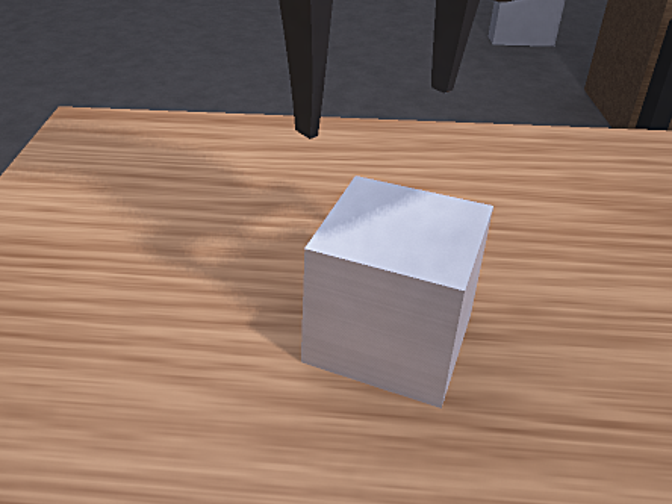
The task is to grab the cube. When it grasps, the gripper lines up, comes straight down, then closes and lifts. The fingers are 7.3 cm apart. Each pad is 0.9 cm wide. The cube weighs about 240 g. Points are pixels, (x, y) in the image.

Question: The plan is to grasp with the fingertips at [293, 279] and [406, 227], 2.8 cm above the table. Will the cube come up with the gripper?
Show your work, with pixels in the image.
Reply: Way in: clear.
The fingers overlap it by 3.6 cm from their tips.
They meet a corner or a slope.
That's too steep for friction to hold.
Answer: No.
